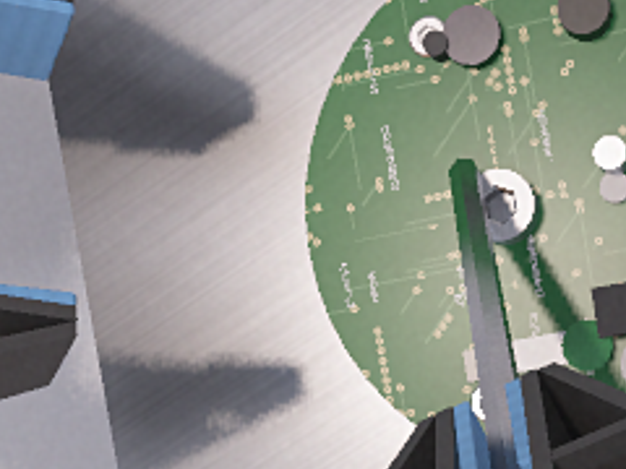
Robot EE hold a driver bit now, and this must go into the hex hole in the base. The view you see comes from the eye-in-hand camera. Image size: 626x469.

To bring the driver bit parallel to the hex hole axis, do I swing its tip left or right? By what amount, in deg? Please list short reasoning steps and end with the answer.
Tip at (463,171)
50 mm back along its center line: (490,329)
If it were straight, that would be at (374,101)
The difference has a component of 105.0 px right
At about 10.06 px/mm, that's 105.0 / 10.06 = 10.4 mm
Its back end leans asin(10.4 / 50) = 12° that way, so its tip points left
Answer: 12° right
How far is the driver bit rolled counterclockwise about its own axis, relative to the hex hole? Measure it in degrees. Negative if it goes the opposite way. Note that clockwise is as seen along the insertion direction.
13
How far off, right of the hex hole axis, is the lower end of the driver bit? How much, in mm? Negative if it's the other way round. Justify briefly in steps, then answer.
Tip at (463,171), hex hole at (498,205)
Gap along the axis ≈ 1.9 mm
Pushed straight in, it lands at (466,173)
Its miss has a component of 31.9 px left
Scale that way ≈ 7.87 px/mm
Offset = 31.9 / 7.87 = 4.1 mm
Answer: -4.1
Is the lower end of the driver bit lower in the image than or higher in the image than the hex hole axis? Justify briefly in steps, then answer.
Tip at (463,171), hex hole at (498,205)
Gap along the axis ≈ 1.9 mm
Pushed straight in, it lands at (466,173)
Its miss has a component of 32.7 px up in the image
Scale that way ≈ 8.08 px/mm
Offset = 32.7 / 8.08 = 4.0 mm
Answer: higher
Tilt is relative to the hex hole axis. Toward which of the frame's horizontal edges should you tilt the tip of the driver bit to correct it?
Toward the bottom edge
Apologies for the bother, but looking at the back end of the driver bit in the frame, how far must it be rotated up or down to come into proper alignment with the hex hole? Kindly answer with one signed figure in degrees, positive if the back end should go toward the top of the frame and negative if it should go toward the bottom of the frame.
+26°
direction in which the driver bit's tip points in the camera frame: [-0.02, -0.51, 0.86]
